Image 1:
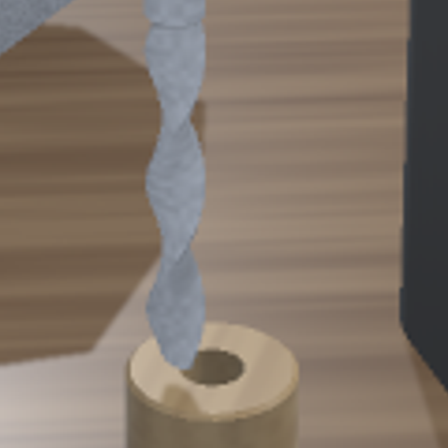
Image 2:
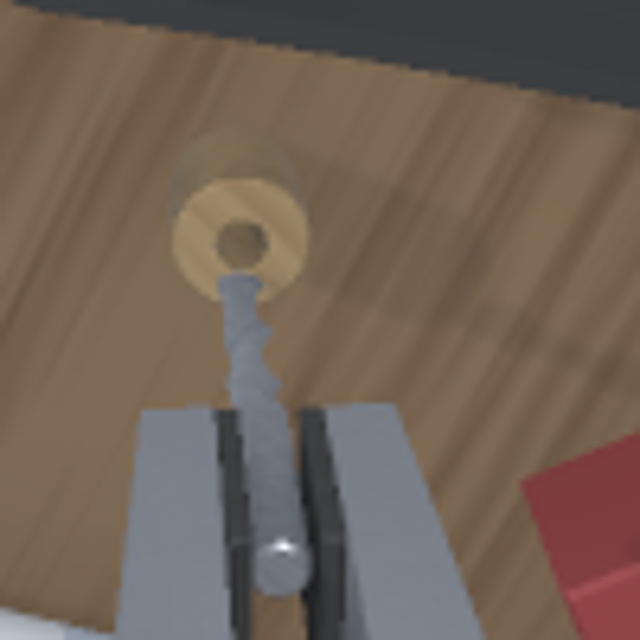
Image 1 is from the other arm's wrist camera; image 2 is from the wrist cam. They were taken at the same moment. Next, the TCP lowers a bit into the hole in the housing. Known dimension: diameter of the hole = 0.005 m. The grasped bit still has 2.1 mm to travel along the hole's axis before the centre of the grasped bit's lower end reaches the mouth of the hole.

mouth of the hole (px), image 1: [212, 367]
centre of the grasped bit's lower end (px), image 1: [175, 354]
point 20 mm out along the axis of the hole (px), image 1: [212, 142]
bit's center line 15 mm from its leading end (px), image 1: [175, 186]
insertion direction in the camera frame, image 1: [-0.06, 0.84, 0.54]
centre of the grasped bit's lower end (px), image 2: [240, 282]
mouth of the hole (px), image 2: [241, 244]
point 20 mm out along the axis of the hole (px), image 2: [253, 327]
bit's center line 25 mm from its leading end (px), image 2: [256, 396]
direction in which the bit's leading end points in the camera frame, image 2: [0.03, -0.49, 0.87]
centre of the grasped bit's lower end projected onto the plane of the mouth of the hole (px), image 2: [239, 274]
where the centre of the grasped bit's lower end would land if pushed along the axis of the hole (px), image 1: [175, 377]
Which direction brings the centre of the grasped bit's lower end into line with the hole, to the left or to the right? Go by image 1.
right
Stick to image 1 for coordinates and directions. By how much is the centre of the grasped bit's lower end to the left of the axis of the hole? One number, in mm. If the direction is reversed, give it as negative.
2.8
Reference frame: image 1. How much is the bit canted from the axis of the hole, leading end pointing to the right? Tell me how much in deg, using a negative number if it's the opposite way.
0
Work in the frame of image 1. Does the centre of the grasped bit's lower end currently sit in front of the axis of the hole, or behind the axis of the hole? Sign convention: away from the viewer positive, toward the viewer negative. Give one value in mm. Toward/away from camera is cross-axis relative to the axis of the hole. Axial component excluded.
-1.4
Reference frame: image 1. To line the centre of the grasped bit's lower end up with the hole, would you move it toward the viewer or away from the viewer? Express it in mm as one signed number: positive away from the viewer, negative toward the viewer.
1.4
